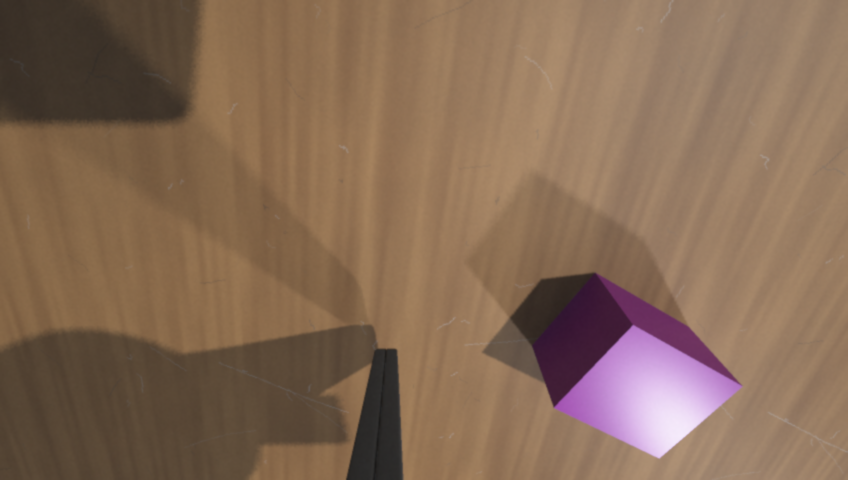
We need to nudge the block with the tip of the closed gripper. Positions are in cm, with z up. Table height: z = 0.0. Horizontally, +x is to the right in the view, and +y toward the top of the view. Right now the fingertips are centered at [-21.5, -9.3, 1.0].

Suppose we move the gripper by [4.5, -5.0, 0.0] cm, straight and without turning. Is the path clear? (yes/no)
yes

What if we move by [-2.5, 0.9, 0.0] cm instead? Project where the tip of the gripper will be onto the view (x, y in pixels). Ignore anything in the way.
[295, 335]

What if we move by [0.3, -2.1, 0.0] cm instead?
[401, 414]
